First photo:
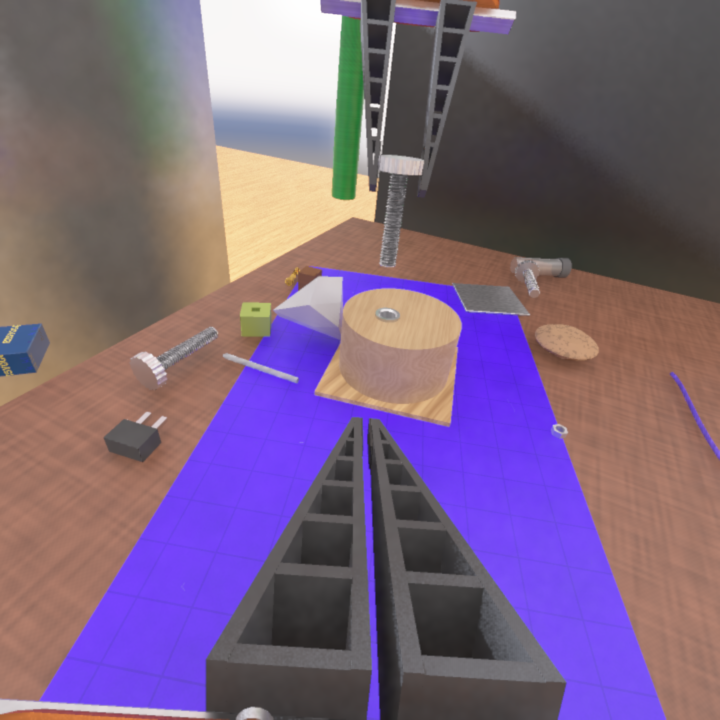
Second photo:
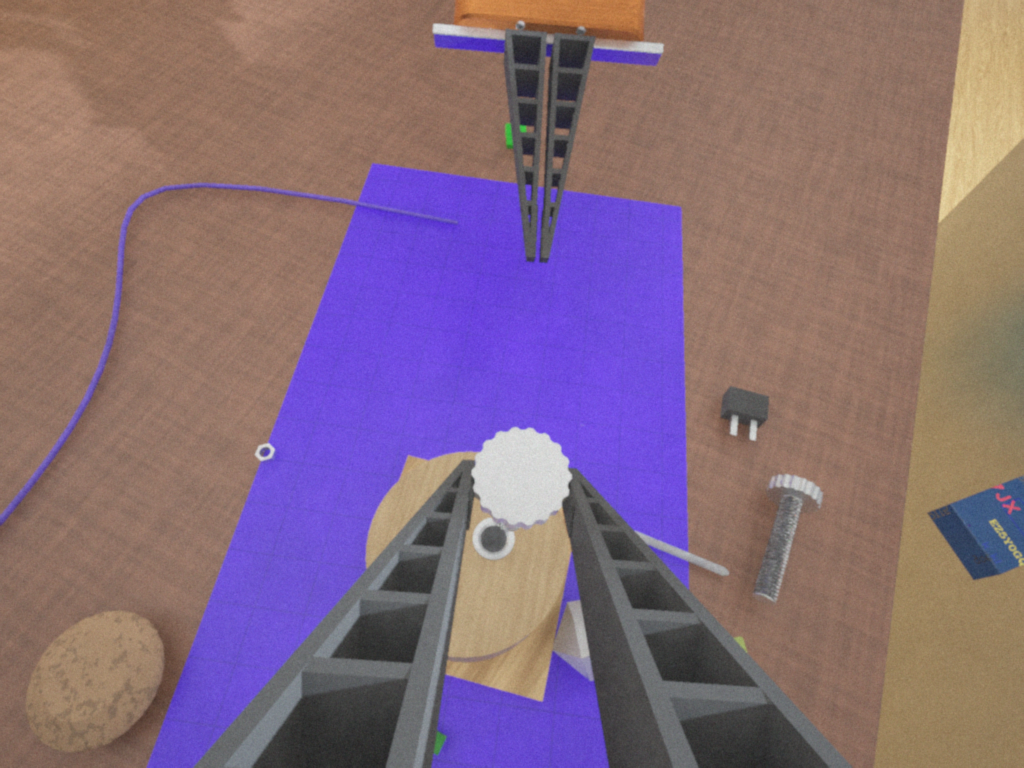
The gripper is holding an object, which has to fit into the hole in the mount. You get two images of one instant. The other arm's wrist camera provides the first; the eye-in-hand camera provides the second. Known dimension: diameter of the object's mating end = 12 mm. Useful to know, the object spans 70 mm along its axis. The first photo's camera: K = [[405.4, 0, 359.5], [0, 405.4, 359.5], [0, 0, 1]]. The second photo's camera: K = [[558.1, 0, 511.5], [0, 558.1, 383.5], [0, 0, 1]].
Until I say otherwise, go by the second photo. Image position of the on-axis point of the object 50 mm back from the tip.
(517, 489)
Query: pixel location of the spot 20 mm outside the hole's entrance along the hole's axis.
(495, 527)
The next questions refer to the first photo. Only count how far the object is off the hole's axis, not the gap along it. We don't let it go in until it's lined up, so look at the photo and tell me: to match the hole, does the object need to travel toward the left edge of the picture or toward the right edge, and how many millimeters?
Toward the right edge, 5 mm
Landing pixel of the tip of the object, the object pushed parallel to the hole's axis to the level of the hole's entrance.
(380, 312)
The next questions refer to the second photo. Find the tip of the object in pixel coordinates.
(509, 517)
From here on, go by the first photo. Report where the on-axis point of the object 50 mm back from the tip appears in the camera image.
(397, 190)
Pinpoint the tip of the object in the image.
(387, 264)
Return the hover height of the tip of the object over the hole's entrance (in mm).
39 mm
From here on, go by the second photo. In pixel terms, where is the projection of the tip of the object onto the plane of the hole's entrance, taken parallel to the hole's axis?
(505, 540)
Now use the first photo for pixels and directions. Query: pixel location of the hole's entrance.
(387, 313)
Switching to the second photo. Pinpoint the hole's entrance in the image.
(493, 538)
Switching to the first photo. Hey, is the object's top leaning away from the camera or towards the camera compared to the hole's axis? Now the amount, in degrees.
Away, 5°
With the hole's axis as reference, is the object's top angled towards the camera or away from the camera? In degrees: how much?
Away, 5°
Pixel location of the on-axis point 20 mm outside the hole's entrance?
(391, 290)
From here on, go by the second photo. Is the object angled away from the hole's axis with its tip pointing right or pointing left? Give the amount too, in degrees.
0°
